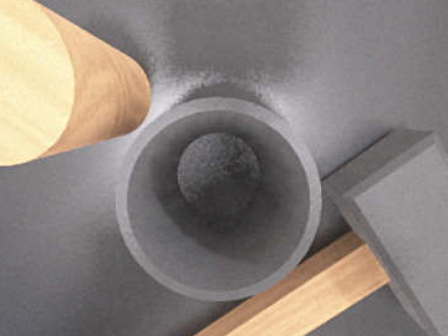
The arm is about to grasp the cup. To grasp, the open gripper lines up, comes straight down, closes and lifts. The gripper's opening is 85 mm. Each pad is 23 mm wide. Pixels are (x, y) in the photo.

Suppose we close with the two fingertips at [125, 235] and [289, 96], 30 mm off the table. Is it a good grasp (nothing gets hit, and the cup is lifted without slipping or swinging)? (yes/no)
yes
